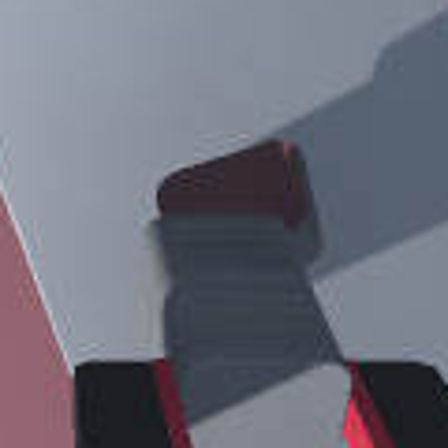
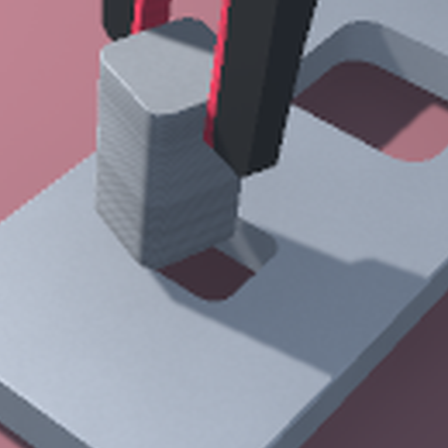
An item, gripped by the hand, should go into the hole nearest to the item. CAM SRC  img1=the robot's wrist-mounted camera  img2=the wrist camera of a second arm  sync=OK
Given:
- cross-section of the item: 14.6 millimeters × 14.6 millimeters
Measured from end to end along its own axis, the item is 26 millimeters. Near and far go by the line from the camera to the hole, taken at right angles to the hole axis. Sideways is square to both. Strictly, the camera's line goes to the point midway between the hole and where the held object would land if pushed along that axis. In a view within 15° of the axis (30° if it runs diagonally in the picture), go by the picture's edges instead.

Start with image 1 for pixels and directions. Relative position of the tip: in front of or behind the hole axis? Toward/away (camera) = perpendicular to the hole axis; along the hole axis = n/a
Behind
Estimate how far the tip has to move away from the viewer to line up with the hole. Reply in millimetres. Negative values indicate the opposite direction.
-2
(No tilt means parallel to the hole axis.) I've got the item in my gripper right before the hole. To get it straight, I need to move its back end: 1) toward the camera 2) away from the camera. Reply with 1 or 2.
1
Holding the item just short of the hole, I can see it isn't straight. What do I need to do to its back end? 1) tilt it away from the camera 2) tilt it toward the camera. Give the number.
2
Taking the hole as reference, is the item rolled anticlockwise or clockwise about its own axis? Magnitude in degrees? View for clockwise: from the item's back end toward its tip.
Clockwise, 20°
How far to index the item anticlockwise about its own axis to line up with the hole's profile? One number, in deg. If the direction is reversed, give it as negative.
+20
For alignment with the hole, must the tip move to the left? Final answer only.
No
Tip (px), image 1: (208, 275)
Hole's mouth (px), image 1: (240, 220)
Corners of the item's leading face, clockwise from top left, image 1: (144, 213), (289, 212), (268, 332), (133, 333)
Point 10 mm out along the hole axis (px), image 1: (259, 266)
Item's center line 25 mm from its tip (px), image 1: (258, 424)
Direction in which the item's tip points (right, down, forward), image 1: [-0.01, -0.58, 0.81]
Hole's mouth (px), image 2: (203, 246)
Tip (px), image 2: (164, 217)
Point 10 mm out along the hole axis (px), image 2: (212, 190)
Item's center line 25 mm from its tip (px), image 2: (176, 70)
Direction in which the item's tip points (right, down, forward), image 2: [0.00, 0.75, 0.66]
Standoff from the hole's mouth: 4 mm
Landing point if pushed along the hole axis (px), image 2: (161, 239)
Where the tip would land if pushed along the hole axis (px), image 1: (202, 256)
